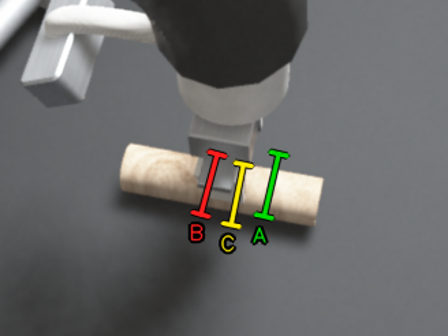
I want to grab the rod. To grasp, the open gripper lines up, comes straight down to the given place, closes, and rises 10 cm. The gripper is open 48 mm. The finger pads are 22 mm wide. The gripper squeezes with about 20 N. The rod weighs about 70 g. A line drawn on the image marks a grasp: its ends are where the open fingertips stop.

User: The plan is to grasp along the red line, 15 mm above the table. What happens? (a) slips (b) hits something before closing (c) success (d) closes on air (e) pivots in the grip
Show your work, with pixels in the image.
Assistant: Open fingertips: [200, 214] and [217, 154]
Way in: clear.
The fingers overlap it by 18 mm from their tips.
Width at the pads: 32 mm
Once gripped, the pads press on it head-on.
Weight: about 70 g
Center of mass: [221, 184], 9 mm horizontally from the middle of where it's gripped
The pads can hold that.
Answer: c
